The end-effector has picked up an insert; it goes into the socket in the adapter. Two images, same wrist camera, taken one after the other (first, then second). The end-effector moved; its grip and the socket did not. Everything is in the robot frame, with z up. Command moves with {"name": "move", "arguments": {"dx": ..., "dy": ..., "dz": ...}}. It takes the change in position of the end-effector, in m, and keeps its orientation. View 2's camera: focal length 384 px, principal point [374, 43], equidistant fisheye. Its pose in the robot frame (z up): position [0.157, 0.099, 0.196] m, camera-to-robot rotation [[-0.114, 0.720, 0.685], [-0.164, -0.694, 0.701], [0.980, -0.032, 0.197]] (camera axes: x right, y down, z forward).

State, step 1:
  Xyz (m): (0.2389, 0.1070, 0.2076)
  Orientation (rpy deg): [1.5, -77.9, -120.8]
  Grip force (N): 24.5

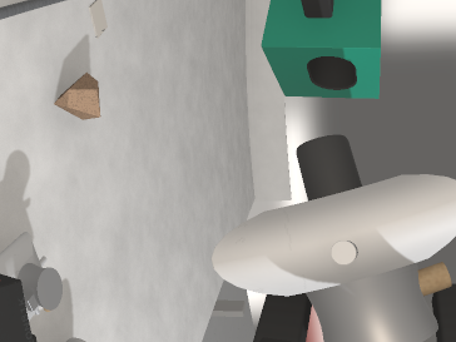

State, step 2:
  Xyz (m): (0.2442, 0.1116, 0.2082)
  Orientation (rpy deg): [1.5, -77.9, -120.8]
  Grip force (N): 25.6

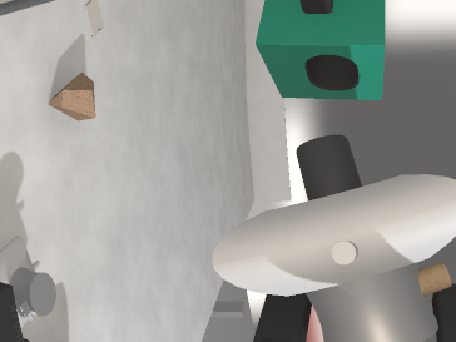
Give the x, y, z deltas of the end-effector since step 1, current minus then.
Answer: (0.0053, 0.0046, 0.0006)

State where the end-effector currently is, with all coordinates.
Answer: (0.2442, 0.1116, 0.2082)
